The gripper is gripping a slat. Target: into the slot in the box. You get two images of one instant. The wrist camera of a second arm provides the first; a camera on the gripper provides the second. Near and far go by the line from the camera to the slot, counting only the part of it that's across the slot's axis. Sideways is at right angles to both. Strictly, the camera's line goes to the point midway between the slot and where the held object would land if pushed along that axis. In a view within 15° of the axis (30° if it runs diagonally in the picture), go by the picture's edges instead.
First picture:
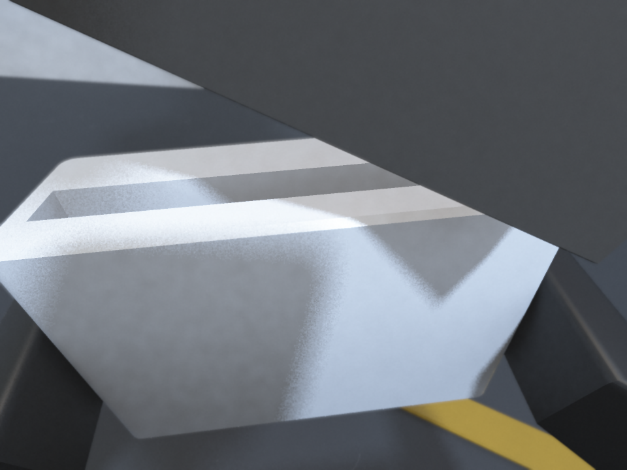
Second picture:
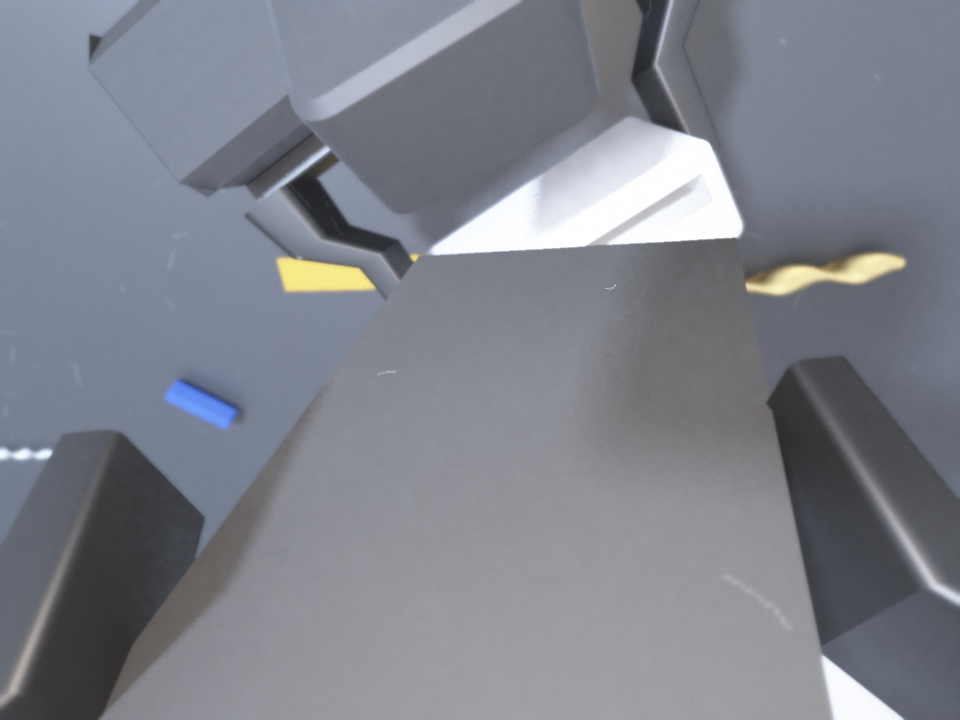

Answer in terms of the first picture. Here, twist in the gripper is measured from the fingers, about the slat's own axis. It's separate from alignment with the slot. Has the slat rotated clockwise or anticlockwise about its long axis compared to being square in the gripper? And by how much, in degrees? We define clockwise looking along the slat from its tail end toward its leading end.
Anticlockwise, 8°
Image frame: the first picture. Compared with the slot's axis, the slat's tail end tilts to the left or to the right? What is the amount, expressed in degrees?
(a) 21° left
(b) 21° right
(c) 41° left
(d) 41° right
b
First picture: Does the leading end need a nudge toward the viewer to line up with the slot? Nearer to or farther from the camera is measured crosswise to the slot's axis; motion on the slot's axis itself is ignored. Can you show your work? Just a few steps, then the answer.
The first picture: leading end at [284, 110], slot at [274, 184]
The second picture: leading end at [564, 262], slot at [579, 266]
Let g be the gap along the axis, d the offset away from the first picture's camera, and s the offset to the right in the first picture
s ≈ 2.1 mm
In the first picture it looks 7.1 mm out along the axis: 0.86 g + 0.51 d - 0.01 s = 7.1
In the second picture it looks -2.4 mm out along the axis: 0.4 g + 0.92 d = -2.4
Solving: g = 13.2 mm, d = -8.4 mm
Answer: No
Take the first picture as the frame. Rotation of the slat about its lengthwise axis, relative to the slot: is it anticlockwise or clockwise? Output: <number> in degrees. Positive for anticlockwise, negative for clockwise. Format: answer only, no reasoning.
-23
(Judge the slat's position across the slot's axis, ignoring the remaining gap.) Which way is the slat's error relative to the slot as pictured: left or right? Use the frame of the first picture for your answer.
Right
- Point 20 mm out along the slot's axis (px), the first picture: [253, 18]
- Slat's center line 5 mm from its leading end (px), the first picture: [299, 57]
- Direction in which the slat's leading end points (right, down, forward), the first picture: [-0.31, 0.74, 0.60]
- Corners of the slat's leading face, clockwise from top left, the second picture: [419, 255], [736, 236], [733, 270], [426, 282]
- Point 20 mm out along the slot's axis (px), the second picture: [601, 300]
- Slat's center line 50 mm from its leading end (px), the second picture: [511, 439]
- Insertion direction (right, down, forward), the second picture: [-0.06, -0.49, 0.87]
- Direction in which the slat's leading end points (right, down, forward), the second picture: [0.26, -0.61, 0.75]
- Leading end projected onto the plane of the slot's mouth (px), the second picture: [553, 242]
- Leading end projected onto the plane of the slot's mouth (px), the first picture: [294, 217]
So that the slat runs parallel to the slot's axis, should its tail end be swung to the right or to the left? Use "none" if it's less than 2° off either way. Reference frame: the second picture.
Right
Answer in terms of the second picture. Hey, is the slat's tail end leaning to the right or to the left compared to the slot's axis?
Left
